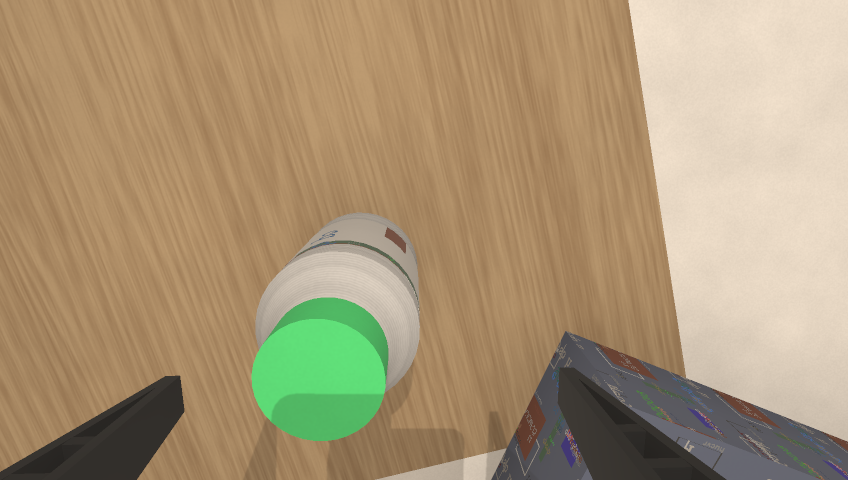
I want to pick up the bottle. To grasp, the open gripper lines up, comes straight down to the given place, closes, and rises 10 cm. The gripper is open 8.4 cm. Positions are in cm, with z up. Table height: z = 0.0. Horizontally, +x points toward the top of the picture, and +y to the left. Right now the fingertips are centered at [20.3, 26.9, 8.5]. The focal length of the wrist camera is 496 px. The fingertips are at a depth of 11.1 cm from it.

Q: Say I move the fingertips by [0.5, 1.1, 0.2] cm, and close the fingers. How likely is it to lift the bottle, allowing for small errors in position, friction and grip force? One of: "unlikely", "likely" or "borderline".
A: likely

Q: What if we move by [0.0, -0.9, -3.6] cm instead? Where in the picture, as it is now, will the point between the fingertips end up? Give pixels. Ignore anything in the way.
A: [412, 327]

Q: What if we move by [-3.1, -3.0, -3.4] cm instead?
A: [481, 423]
